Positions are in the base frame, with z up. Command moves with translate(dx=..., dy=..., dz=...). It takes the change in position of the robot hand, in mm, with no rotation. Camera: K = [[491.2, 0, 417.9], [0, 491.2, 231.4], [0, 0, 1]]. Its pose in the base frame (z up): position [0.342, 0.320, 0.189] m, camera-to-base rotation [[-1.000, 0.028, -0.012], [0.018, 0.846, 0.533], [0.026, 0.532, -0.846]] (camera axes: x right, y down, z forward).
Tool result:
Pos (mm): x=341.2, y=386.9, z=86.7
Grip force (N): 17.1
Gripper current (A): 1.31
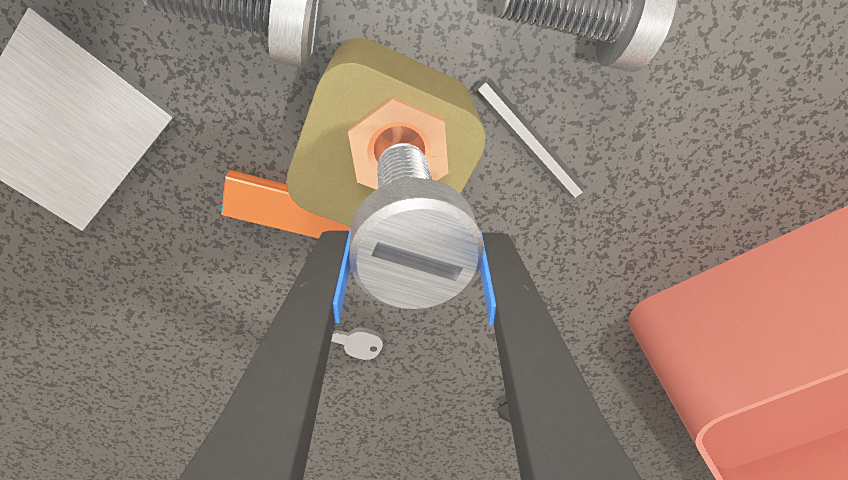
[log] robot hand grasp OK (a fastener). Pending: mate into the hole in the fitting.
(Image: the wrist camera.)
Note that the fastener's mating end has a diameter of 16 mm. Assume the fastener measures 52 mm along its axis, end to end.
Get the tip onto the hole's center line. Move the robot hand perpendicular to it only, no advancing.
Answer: translate(dx=0.9, dy=-0.9, dz=0.0)
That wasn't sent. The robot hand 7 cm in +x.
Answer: translate(dx=70.0, dy=0.0, dz=0.0)
